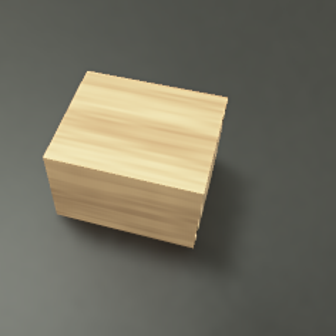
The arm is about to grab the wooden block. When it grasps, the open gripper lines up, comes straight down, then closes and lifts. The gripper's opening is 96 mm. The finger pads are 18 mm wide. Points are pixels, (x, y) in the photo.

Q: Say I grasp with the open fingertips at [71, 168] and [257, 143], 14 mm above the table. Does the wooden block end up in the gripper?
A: No.
